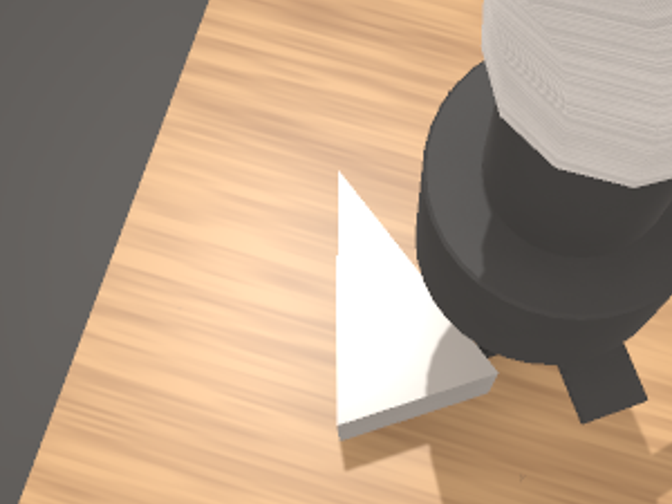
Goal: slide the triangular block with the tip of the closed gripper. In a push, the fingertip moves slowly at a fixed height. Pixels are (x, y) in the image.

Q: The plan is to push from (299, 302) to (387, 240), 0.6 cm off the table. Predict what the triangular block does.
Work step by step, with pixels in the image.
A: In the image, it goes mostly right.
The center of mass is at (389, 332). Projected to the push's height, it's at (389, 340).
The push's line passes above the center of mass.
Pushing right, above the center of mass, turns it clockwise.
Answer: It slides, and turns clockwise by about 30° (seen from above).
